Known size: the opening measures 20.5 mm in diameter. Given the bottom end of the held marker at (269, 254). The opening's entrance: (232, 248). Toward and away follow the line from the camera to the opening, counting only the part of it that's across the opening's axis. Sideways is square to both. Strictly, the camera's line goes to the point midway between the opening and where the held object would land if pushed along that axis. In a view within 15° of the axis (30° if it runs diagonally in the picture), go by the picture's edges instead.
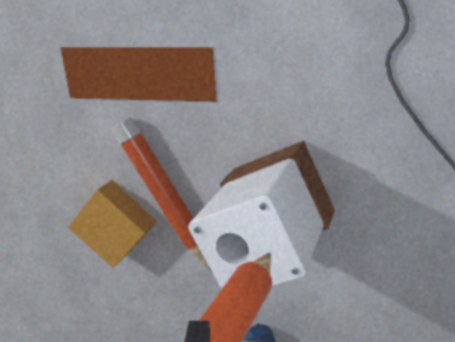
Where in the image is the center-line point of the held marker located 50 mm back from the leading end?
(238, 302)
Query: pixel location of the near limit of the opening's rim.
(239, 235)
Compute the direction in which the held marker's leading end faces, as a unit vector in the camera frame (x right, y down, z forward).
[0.26, -0.34, 0.90]
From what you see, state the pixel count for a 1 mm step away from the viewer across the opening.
1.4
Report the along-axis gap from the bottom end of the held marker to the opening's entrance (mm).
39 mm
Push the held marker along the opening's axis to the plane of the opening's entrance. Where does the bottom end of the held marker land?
(286, 221)
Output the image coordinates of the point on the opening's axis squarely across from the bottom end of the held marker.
(209, 282)
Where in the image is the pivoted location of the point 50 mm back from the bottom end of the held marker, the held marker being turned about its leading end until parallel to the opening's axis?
(238, 311)
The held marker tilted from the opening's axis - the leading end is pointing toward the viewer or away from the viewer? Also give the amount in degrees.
Away, 4°
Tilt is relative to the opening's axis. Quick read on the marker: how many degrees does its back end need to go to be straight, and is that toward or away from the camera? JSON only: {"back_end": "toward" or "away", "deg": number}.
{"back_end": "away", "deg": 4}
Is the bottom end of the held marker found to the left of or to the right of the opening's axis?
Right
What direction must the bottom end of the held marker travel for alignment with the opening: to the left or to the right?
Left
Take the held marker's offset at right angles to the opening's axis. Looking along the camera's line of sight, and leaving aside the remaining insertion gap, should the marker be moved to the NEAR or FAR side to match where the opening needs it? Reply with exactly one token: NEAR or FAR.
FAR
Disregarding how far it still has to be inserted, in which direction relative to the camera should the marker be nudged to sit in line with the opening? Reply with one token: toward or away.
away
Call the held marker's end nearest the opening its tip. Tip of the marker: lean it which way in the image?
Left
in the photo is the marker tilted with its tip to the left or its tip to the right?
right
